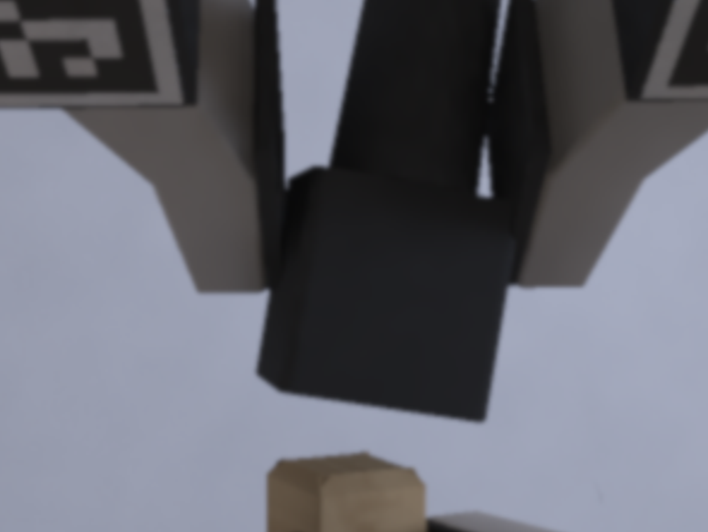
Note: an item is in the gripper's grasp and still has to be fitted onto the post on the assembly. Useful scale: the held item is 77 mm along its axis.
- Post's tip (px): [345, 463]
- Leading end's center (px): [364, 398]
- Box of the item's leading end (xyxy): [253, 374, 489, 424]
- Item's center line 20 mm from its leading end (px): [398, 196]
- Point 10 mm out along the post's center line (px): [346, 365]
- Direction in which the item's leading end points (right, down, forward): [-0.16, 0.99, 0.00]
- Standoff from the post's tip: 7.4 mm
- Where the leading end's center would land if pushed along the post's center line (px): [363, 472]
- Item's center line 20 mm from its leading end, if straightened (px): [366, 192]

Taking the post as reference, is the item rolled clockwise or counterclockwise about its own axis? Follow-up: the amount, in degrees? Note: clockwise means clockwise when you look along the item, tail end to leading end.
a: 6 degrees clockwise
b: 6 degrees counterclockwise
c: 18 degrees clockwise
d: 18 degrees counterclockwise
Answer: c

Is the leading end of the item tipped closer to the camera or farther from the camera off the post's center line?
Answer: Closer

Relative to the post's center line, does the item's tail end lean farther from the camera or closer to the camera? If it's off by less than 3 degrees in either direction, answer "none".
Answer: Farther

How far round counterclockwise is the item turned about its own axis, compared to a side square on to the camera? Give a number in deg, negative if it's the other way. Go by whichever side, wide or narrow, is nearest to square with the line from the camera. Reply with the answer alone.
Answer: 12

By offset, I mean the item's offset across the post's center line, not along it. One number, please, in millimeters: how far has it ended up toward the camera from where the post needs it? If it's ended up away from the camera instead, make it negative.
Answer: +4.7 mm

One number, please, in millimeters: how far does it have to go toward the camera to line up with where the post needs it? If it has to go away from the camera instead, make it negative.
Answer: -4.7 mm

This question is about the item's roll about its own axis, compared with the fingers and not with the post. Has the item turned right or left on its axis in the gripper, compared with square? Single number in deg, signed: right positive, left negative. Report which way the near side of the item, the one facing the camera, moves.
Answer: 9

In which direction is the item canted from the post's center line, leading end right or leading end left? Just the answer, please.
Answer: Left

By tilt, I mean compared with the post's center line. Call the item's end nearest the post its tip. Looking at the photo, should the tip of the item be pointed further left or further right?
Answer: It should be pointed further right.

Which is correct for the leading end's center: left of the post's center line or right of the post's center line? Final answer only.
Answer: Right

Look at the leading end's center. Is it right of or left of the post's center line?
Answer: Right
